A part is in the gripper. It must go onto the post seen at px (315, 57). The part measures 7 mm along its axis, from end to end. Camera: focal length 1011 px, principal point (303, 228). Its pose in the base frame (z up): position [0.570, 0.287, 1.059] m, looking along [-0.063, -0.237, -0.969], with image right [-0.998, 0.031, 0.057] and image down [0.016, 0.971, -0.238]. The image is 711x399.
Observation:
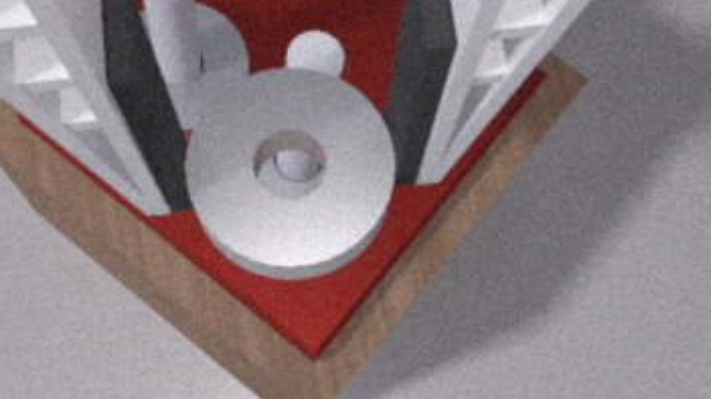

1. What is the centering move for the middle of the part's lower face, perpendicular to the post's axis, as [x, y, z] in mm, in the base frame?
[-3.5, -16.8, 0.0]

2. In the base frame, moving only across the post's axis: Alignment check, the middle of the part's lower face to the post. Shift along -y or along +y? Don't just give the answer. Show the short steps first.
Move right ≈ 0.3 mm, along [-0.98, 0.19, 0.00]
Move farther from the camera ≈ 17.1 mm, along [-0.19, -0.98, 0.00]
y: 0.3 × 0.19 + 17.1 × -0.98 = -16.7 mm
=> -y

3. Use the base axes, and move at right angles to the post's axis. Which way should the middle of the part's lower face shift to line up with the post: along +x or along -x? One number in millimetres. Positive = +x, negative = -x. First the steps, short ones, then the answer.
Move right ≈ 0.3 mm, along [-0.98, 0.19, 0.00]
Move farther from the camera ≈ 17.1 mm, along [-0.19, -0.98, 0.00]
x: 0.3 × -0.98 + 17.1 × -0.19 = -3.5 mm
=> -3.5

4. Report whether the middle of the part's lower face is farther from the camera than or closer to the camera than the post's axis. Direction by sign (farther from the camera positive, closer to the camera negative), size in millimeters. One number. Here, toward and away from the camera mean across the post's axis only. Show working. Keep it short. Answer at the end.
Leading end at (291, 183), post at (315, 57)
Gap along the axis ≈ 3.8 mm
Pushed straight on, it lands at (290, 192)
Its miss has a component of 137.2 px closer to the camera
Scale that way ≈ 8.01 px/mm
Offset = 137.2 / 8.01 = 17.1 mm
=> -17.1

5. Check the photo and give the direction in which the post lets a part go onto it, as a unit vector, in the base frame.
[0.00, 0.00, -1.00]

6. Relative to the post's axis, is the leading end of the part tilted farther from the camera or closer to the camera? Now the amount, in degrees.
closer, 1 degree

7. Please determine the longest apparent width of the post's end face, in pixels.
57 px

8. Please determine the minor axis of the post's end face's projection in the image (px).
53 px

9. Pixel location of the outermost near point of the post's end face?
(311, 84)

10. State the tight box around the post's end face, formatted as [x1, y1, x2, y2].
[287, 31, 343, 84]

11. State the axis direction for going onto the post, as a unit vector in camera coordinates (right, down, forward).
[-0.06, 0.24, 0.97]

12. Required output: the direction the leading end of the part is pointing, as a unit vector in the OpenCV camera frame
[0.01, 0.26, 0.96]

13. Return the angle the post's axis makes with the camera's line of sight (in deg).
24 degrees

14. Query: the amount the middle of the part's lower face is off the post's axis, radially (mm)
17.1 mm

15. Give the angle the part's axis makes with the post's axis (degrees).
4 degrees
